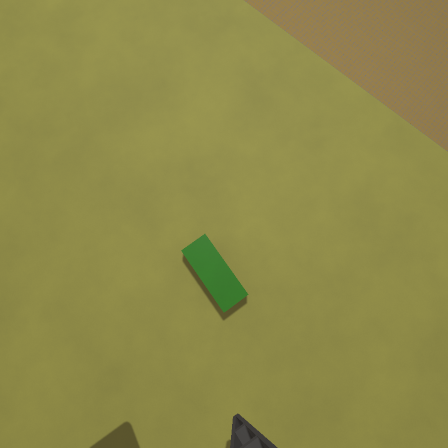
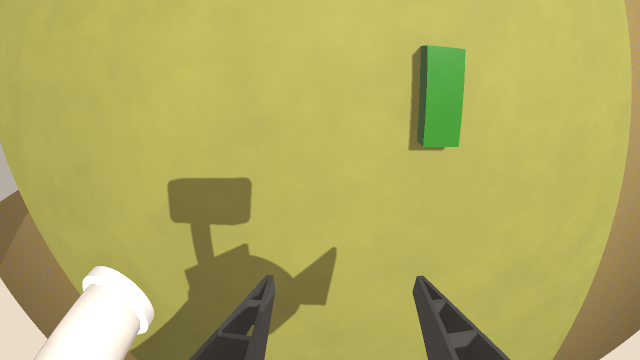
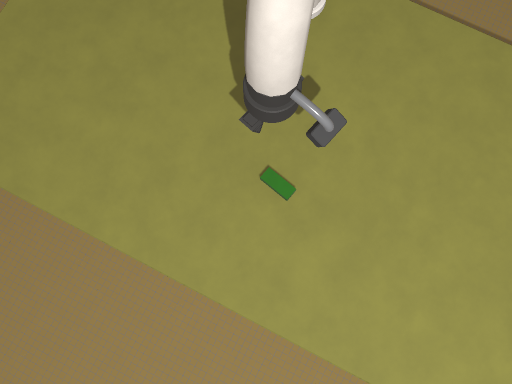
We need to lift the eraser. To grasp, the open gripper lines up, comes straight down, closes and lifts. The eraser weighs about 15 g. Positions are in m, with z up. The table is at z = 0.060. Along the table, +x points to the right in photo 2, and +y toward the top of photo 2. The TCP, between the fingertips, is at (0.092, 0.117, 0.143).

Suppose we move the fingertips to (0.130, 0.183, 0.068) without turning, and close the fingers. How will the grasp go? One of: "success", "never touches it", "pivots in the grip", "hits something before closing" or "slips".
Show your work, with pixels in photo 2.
Open fingertips: (355, 98) and (454, 105)
Their height above the table: 0.008 m
Way in: a finger hits the eraser at (456, 115).
Answer: hits something before closing
